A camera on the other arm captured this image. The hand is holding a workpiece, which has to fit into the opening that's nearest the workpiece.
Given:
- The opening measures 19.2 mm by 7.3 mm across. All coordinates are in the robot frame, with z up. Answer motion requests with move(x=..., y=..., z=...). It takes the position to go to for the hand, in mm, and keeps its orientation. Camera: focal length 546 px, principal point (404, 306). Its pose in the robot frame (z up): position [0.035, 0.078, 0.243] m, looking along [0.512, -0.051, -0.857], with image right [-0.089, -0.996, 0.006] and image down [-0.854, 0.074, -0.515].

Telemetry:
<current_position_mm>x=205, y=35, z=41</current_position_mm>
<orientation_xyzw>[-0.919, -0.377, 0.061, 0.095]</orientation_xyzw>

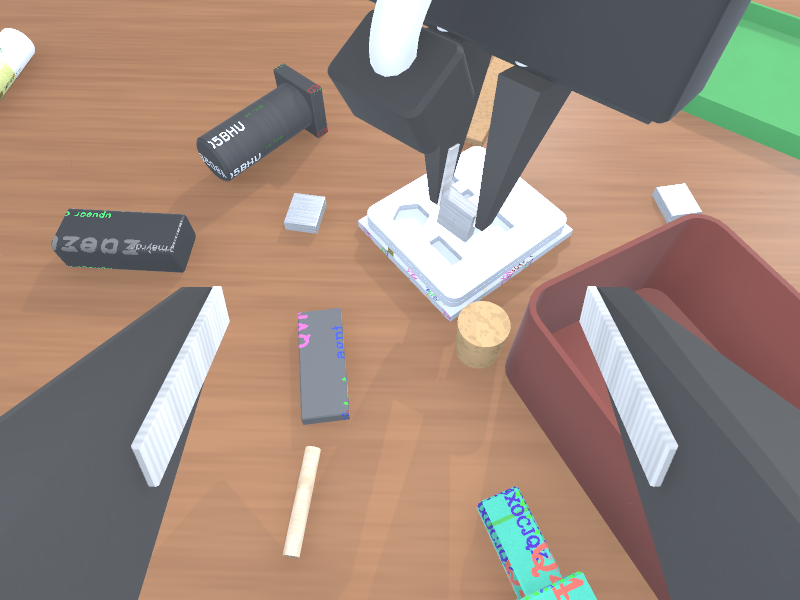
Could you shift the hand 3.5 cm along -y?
move(x=205, y=0, z=41)
